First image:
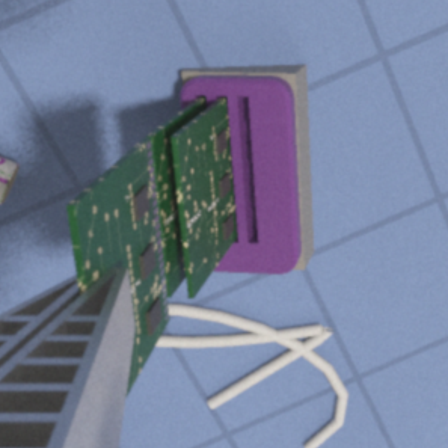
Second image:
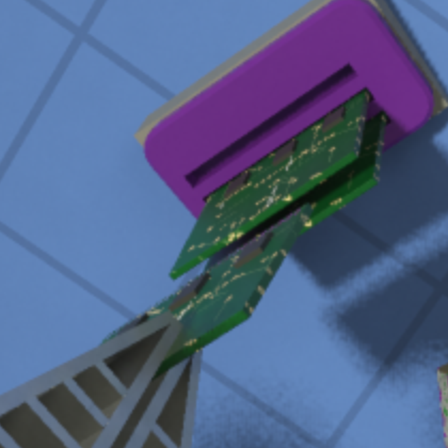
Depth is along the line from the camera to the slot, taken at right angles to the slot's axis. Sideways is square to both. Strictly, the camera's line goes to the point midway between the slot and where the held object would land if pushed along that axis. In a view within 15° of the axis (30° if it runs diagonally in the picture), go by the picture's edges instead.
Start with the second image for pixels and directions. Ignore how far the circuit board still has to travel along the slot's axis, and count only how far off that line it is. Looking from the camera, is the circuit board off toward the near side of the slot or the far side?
Far side
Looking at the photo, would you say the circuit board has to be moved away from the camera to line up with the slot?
No
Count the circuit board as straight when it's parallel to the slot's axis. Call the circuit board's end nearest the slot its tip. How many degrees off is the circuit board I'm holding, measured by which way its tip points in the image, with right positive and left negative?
5°
